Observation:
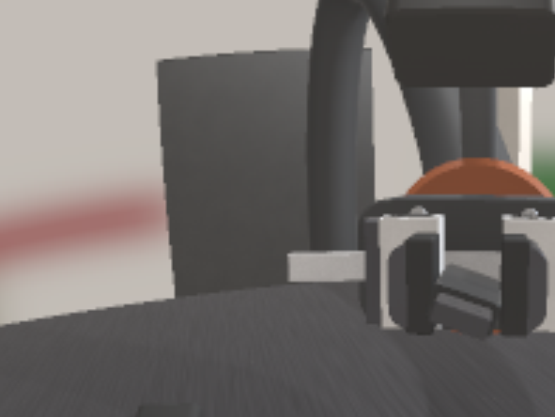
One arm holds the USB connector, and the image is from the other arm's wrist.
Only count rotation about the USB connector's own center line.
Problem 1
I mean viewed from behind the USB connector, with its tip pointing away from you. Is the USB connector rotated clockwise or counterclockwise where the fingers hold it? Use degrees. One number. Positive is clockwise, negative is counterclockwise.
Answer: -19
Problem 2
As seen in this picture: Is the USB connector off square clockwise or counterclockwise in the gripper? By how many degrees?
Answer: clockwise, 19°
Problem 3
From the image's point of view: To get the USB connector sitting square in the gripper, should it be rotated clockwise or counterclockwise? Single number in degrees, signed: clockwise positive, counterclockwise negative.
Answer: -19
